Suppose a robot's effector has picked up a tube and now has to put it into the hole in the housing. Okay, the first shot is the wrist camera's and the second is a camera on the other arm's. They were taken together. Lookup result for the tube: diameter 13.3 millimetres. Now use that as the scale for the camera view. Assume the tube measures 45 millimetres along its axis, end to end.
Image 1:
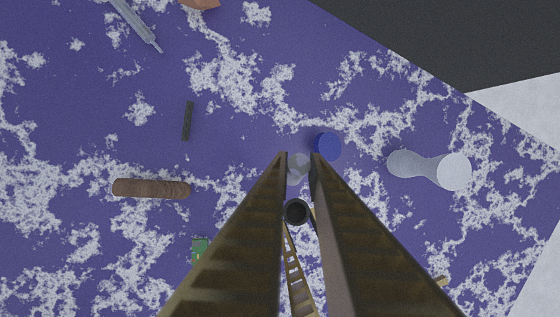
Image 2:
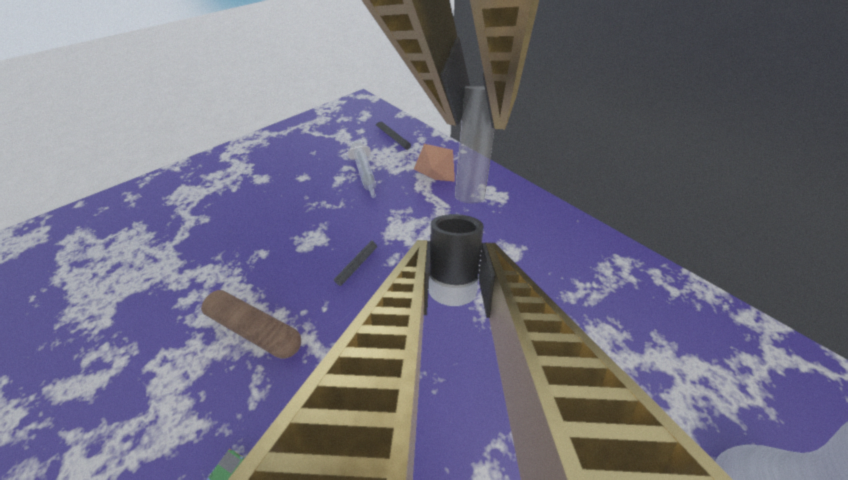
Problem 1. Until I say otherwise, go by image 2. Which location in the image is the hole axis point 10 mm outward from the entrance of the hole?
(458, 199)
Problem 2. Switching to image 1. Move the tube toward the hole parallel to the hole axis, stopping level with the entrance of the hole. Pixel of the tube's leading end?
(292, 177)
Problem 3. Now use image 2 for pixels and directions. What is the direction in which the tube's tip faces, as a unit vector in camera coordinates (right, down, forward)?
[-0.04, 0.87, 0.49]
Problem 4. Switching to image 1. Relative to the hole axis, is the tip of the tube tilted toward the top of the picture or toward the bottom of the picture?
up
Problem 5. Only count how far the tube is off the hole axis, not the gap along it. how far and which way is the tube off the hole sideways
2.8 mm left
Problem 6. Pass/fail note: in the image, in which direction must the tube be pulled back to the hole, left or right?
Right
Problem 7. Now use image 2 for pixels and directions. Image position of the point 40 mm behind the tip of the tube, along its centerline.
(480, 101)
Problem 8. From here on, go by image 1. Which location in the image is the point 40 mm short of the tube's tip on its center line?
(298, 165)
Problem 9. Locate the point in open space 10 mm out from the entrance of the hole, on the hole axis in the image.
(297, 211)
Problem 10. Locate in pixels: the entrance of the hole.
(296, 211)
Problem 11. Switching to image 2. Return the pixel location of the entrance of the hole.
(457, 224)
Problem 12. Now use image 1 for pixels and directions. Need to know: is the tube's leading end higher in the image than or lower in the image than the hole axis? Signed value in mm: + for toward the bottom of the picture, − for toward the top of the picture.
-25.4
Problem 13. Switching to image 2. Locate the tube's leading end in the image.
(469, 198)
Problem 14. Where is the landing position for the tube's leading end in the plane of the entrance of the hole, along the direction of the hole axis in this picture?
(469, 202)
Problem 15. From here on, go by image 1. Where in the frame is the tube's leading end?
(292, 177)
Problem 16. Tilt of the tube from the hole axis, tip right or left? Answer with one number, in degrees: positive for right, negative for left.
-2
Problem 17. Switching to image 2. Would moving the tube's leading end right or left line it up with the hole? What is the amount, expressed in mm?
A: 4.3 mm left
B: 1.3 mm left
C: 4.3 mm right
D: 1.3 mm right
A
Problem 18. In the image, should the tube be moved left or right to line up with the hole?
Left
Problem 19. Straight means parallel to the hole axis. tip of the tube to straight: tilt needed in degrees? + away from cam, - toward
-3°
